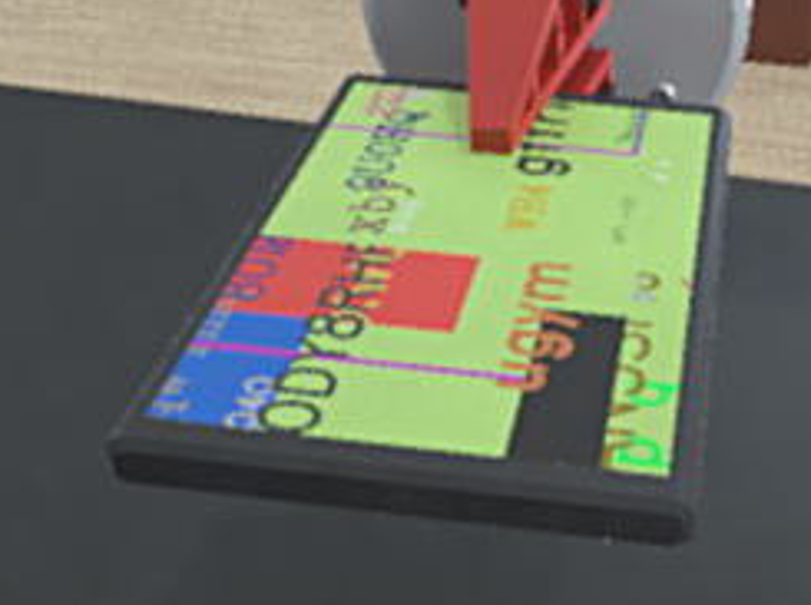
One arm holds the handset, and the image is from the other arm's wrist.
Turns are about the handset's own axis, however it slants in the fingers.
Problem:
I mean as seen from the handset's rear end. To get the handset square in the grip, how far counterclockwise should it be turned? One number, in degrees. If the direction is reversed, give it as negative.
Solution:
-5
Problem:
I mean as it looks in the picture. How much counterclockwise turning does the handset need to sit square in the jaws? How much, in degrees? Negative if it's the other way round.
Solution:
5
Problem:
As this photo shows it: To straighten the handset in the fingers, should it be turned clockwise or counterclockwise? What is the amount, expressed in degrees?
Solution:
5° counterclockwise
